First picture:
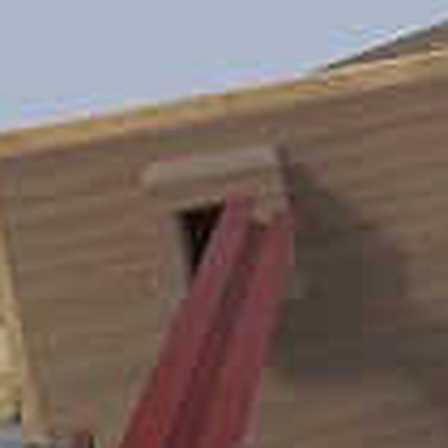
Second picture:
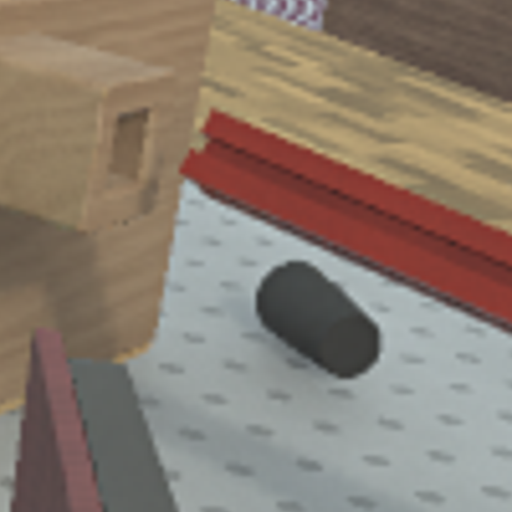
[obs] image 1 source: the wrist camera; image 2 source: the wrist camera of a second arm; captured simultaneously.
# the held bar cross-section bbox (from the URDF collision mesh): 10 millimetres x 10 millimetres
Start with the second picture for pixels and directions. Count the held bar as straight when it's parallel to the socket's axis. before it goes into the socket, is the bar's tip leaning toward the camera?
no
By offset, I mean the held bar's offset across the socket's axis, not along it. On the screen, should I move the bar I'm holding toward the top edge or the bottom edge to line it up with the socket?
bottom
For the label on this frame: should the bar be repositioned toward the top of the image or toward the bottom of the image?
Bottom
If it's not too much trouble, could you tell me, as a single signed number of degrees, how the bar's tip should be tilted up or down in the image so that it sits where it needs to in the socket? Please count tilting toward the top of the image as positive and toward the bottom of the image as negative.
-6°
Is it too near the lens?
No
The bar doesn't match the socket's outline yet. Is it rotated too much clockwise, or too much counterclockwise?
It's rotated too much clockwise.
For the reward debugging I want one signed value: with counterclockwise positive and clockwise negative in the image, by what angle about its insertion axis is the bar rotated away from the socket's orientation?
-28°
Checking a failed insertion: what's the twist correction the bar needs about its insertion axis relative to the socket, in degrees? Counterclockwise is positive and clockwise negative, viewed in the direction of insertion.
28°
